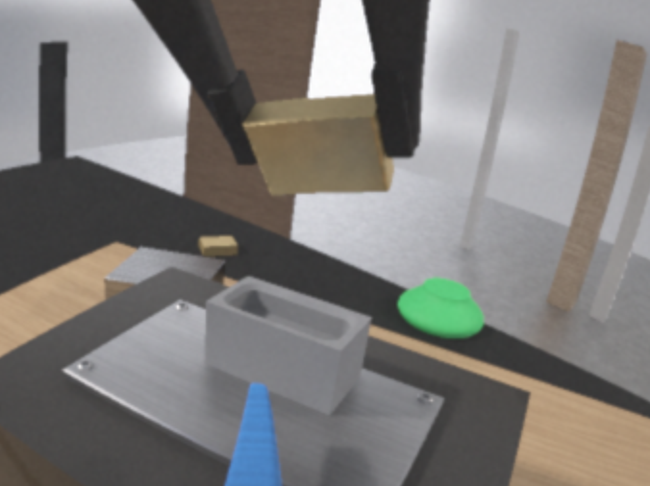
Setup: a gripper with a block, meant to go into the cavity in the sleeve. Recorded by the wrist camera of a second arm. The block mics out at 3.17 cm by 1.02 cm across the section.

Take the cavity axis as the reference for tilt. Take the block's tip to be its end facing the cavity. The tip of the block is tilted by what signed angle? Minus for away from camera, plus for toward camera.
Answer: -25.3°

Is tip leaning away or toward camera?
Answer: away

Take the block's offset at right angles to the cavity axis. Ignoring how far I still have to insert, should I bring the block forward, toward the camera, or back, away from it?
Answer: I should bring it back.

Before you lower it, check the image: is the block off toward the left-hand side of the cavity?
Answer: No

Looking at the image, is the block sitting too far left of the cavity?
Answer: No

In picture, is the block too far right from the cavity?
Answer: Yes

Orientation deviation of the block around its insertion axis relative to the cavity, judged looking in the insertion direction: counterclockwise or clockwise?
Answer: counterclockwise

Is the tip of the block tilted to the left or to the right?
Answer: The tip is tilted to the right.

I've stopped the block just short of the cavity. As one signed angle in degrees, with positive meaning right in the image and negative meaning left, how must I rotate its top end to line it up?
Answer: 19.2°

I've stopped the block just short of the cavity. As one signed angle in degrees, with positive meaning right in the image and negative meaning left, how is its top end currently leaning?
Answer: -19.2°
